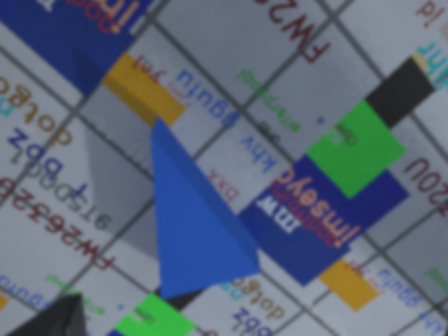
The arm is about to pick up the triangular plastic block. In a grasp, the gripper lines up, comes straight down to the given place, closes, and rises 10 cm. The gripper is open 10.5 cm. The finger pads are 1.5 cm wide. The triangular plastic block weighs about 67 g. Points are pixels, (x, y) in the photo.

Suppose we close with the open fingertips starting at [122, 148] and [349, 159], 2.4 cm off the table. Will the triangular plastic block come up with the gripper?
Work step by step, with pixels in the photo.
Way in: clear.
The fingers overlap it by 0.9 cm from their tips.
Width at the pads: 1.1 cm
Once gripped, the pads press on it about 20° from head-on.
Weight: about 67 g
Center of mass: [194, 226], 4.4 cm horizontally from the middle of where it's gripped
The pads can hold that.
Answer: Yes.
